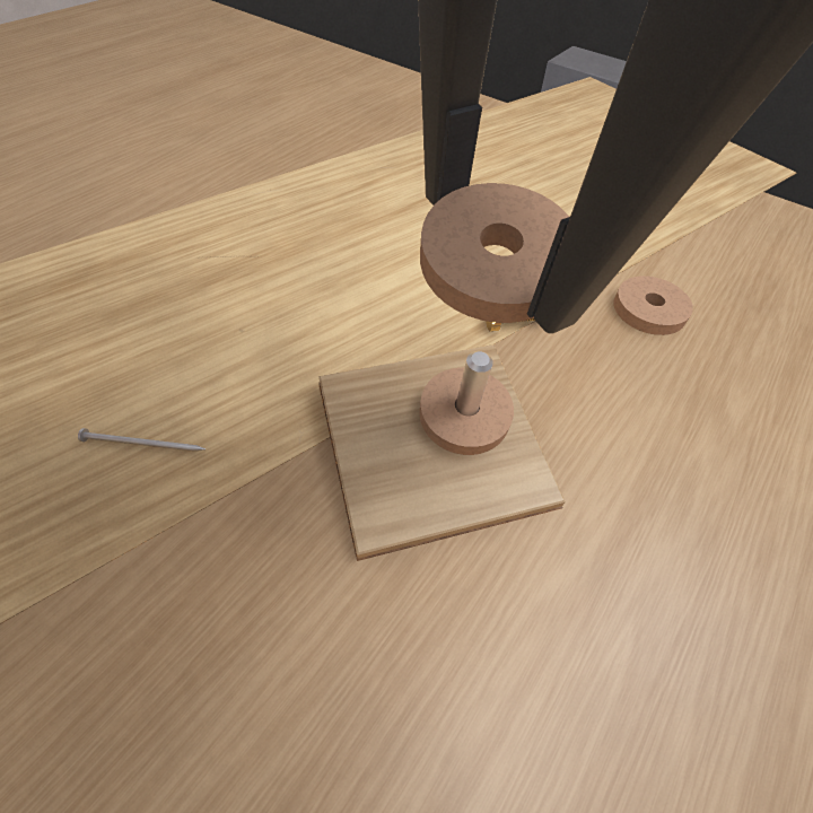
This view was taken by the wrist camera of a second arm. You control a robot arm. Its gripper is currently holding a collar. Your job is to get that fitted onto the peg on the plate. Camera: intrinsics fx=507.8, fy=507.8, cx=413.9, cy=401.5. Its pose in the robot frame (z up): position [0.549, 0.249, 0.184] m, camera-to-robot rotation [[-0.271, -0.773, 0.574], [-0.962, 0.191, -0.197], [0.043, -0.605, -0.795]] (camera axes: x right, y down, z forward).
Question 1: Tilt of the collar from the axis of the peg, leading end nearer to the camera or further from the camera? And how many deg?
further, 6°

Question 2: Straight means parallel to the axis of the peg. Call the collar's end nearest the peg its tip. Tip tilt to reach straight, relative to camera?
6° toward the camera.

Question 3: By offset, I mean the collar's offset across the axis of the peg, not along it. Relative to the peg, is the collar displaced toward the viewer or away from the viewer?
Toward the viewer

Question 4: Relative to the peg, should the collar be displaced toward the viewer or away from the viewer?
Away from the viewer

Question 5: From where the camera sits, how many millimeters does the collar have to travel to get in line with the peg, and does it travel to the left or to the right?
3.1 mm, to the right

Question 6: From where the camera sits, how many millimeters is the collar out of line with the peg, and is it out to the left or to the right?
3.1 mm, to the left

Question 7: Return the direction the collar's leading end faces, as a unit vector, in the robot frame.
[0.17, -0.05, -0.98]

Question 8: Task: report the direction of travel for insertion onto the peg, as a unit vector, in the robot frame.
[0.08, 0.00, -1.00]

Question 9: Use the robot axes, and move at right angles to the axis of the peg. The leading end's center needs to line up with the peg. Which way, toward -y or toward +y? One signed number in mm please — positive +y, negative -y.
-10.1

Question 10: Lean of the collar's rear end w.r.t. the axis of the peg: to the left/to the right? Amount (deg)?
0°

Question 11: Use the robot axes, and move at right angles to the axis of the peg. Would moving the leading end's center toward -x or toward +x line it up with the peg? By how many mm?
+x, 10.6 mm
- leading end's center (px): [496, 260]
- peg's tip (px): [480, 358]
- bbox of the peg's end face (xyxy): [471, 351, 489, 366]
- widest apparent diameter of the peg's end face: 18 px
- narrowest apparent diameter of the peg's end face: 14 px
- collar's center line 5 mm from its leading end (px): [499, 246]
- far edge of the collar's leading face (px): [510, 208]
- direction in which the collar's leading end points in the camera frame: [-0.04, 0.45, 0.89]
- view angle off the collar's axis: 44°
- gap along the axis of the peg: 57.1 mm
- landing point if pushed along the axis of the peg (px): [463, 387]
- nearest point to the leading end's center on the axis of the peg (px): [517, 228]
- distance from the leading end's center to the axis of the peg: 14.7 mm
